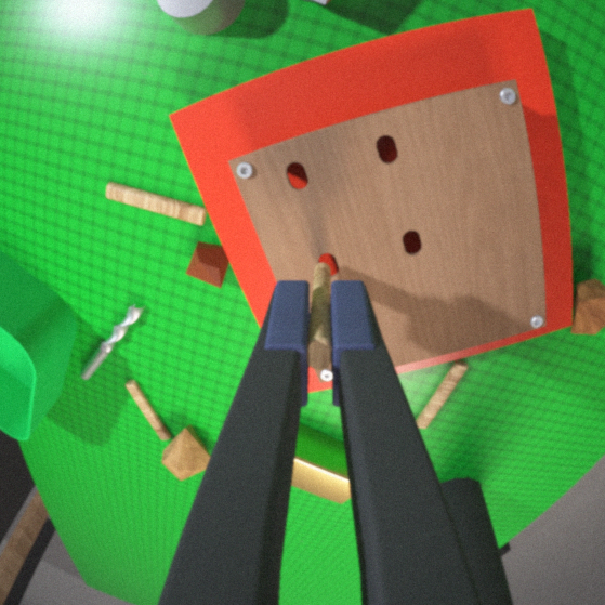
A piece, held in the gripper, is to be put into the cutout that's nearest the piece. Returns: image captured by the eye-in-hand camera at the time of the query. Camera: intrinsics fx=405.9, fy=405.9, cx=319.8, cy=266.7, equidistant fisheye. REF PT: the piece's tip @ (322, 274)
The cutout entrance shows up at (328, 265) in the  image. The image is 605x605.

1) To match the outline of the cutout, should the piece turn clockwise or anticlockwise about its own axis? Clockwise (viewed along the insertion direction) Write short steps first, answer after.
Across its tip, its midline runs from (316, 274) to (328, 274)
Matched to the cutout, that would run from (316, 276) to (328, 272)
So it's rolled about 18° clockwise
Answer: Anticlockwise
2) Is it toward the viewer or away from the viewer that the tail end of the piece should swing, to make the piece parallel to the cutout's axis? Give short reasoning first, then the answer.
If it were straight, the piece would be seen about 27° from end-on
It's seen about 19° from end-on
Its tail end leans 27 - 19 = 8° toward the viewer, so its tip points away from the viewer
Answer: Away
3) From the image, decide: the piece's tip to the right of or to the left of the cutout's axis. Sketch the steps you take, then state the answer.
Tip at (322, 274), cutout at (328, 265)
Gap along the axis ≈ 7.1 mm
Pushed straight in, it lands at (323, 266)
Its miss has a component of 5.2 px to the left
Scale that way ≈ 2.43 px/mm
Offset = 5.2 / 2.43 = 2.1 mm
Answer: Left
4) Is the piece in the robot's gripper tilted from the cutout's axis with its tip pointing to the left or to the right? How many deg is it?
2° left
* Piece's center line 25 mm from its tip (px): (321, 298)
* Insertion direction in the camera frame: [0.07, -0.43, 0.90]
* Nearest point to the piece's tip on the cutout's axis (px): (328, 273)
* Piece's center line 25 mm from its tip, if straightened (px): (317, 307)
